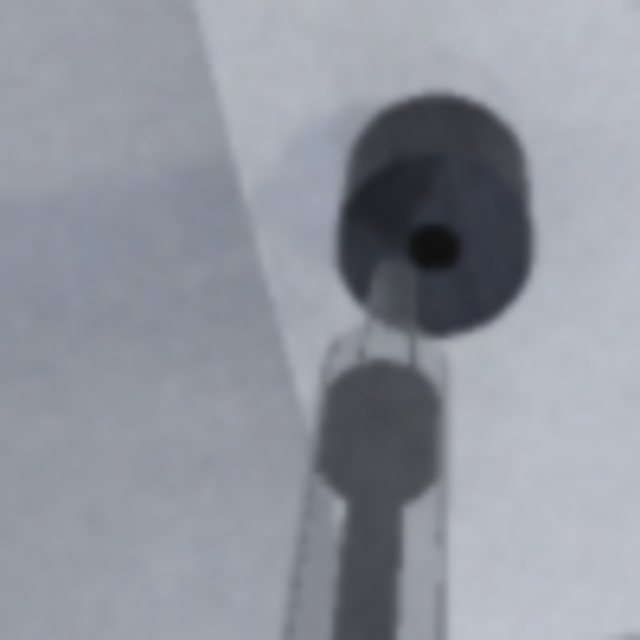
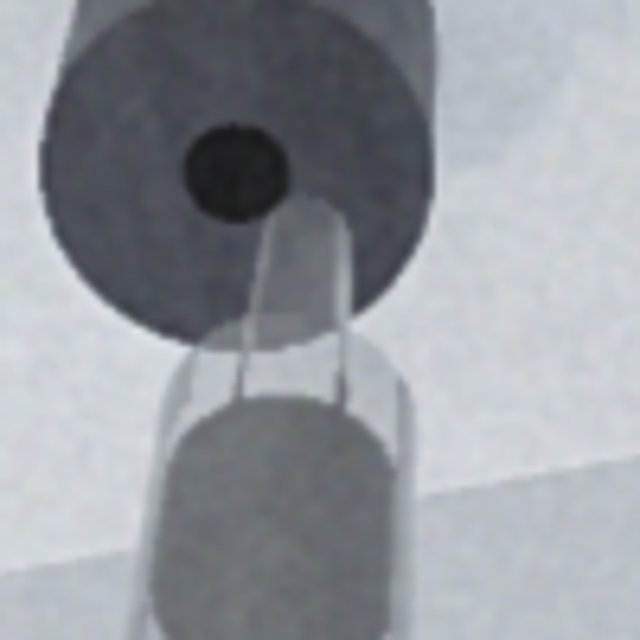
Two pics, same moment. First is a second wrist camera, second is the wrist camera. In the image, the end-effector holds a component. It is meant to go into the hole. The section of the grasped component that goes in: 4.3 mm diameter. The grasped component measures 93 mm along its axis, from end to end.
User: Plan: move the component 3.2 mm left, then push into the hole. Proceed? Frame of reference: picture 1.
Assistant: Not yet. That move goes the wrong way. Move the component 3.2 mm right. Then guide it straight in.

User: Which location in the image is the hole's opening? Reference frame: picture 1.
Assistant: (434, 248)

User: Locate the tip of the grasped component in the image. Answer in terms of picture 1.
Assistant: (394, 277)

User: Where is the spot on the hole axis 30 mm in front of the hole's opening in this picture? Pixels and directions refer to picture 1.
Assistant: (427, 415)

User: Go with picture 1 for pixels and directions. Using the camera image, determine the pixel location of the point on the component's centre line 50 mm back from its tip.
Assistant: (365, 624)

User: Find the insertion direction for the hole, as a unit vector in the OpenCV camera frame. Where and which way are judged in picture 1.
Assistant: [-0.01, -0.40, 0.91]

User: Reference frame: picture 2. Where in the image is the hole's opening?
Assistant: (236, 173)

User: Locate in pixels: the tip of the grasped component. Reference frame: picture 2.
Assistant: (305, 234)

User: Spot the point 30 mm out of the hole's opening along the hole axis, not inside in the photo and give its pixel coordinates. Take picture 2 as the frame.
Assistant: (192, 499)

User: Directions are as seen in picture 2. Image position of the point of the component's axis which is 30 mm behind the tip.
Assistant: (273, 588)

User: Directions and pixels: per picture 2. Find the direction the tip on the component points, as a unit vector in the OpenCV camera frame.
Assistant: [-0.01, -0.40, 0.91]

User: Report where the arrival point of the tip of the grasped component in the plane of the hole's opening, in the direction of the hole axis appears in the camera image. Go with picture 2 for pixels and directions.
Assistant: (311, 175)

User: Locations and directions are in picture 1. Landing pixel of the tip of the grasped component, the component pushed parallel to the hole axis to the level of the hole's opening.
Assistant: (397, 247)

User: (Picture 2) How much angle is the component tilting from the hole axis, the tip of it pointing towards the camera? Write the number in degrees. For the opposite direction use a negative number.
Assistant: 0

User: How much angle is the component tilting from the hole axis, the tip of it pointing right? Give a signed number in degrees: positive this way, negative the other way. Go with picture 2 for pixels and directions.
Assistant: 0
